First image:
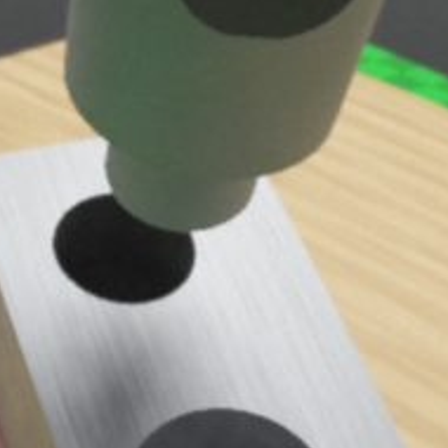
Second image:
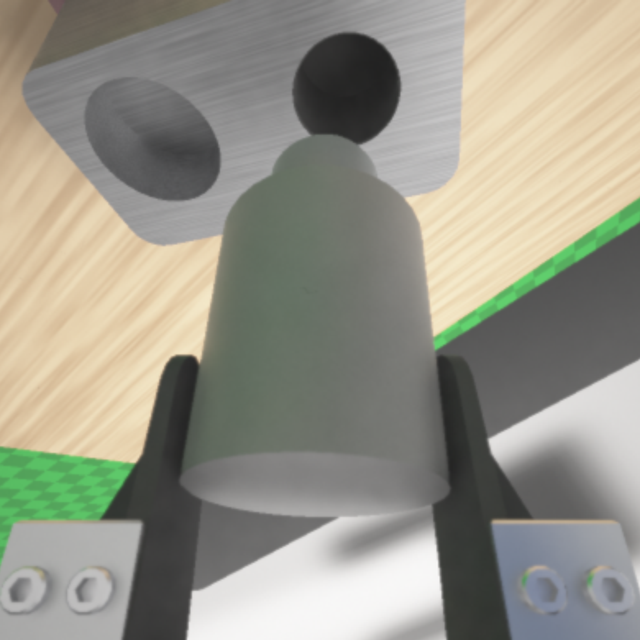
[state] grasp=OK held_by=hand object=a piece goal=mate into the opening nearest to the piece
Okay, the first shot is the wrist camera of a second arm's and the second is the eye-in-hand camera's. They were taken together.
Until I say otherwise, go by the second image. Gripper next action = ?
Shift the piece 0.0057 m right and 0.0055 m toward the camera. Then guide it straight in.
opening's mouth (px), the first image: x=124, y=246
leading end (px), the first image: x=179, y=176
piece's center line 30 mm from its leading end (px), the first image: x=209, y=52
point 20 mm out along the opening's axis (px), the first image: x=139, y=179
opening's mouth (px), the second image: x=346, y=96
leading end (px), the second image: x=324, y=184
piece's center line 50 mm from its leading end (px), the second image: x=318, y=350
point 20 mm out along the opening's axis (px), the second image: x=346, y=144
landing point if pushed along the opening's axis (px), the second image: x=325, y=117
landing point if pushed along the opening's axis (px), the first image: x=155, y=268
